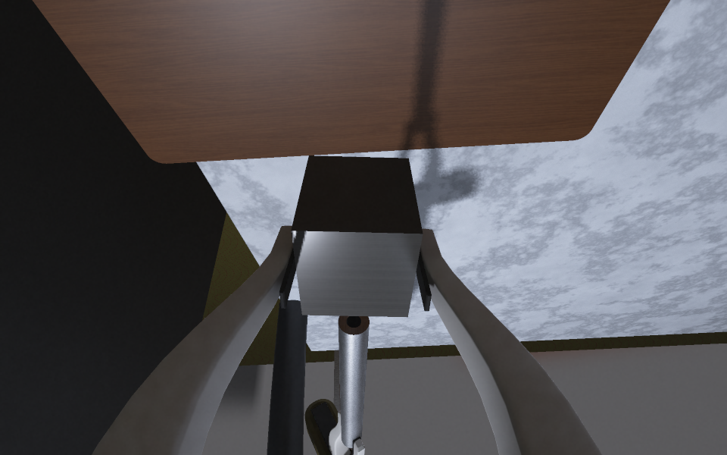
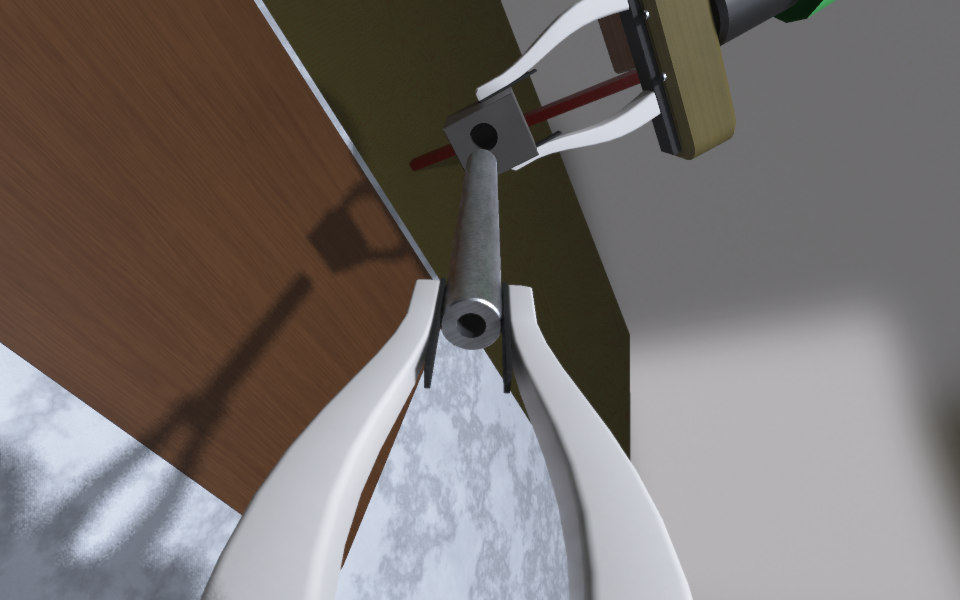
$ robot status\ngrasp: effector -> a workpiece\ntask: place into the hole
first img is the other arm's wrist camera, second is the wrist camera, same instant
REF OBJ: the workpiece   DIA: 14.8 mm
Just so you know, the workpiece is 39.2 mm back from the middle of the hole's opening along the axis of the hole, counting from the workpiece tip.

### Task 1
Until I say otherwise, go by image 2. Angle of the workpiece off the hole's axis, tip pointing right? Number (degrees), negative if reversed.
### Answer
0
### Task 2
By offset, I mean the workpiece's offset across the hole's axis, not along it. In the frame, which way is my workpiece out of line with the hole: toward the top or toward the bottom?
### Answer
bottom
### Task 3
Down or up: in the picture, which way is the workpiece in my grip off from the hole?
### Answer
down
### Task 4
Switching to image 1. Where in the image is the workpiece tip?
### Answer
[353, 321]
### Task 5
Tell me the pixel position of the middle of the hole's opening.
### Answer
[345, 266]
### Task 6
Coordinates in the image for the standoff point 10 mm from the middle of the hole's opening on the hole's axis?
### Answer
[345, 283]
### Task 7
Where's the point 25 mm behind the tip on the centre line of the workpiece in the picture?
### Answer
[353, 350]
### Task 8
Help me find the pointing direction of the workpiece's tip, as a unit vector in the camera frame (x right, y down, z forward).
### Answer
[0.03, -0.76, -0.65]
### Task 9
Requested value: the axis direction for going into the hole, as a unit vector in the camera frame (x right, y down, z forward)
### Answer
[0.03, -0.76, -0.65]
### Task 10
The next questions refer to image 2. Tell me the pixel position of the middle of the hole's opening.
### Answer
[483, 137]
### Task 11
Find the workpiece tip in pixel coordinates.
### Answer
[481, 164]
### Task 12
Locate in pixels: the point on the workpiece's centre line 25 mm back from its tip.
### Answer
[480, 179]
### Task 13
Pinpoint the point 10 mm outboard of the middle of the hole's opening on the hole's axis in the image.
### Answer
[483, 141]
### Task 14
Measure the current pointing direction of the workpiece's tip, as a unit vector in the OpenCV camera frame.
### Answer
[0.02, -0.51, 0.86]
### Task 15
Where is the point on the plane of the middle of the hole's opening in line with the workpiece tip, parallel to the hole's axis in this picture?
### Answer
[483, 145]
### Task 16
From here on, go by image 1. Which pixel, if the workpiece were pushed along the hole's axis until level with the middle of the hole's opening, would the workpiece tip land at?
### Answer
[355, 263]
